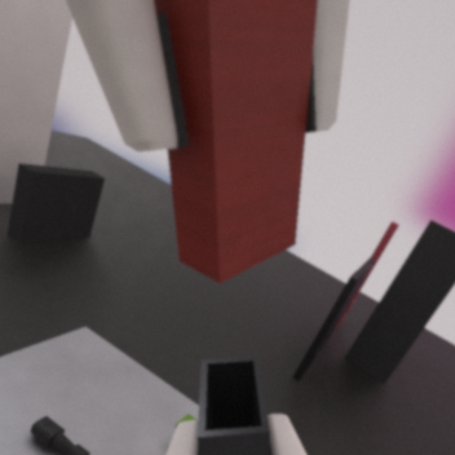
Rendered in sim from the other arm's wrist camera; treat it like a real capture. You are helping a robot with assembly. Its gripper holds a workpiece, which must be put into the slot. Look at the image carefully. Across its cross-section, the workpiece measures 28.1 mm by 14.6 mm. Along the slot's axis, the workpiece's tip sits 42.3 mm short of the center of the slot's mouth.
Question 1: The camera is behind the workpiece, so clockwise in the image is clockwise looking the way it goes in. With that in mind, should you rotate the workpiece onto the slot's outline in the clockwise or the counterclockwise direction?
Rotate it in the counterclockwise direction.
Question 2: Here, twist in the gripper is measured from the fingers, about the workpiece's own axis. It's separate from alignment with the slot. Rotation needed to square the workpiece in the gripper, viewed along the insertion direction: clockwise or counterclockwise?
Clockwise
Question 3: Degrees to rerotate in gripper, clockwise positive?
+13.0°
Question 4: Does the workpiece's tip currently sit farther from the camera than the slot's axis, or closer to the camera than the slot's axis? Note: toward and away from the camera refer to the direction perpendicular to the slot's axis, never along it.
Farther
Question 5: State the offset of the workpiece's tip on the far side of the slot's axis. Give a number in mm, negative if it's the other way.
5.8
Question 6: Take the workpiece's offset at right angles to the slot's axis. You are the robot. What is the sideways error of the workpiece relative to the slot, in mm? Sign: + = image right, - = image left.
+3.7 mm
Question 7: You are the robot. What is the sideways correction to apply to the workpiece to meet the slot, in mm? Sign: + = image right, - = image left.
-3.7 mm
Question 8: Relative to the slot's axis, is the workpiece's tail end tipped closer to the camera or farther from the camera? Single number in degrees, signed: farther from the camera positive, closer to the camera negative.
-5.4
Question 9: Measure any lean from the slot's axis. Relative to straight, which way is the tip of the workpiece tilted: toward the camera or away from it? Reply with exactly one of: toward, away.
away
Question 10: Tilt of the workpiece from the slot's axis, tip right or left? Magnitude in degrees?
Left, 1.0°
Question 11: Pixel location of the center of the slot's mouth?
[232, 391]
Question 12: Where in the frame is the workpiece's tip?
[240, 253]
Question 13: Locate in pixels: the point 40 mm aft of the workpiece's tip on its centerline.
[239, 74]
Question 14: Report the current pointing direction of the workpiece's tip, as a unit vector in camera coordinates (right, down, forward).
[-0.04, 0.81, 0.59]
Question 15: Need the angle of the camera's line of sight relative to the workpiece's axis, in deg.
62.2°
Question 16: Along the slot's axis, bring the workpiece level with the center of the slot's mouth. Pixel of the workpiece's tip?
[243, 378]
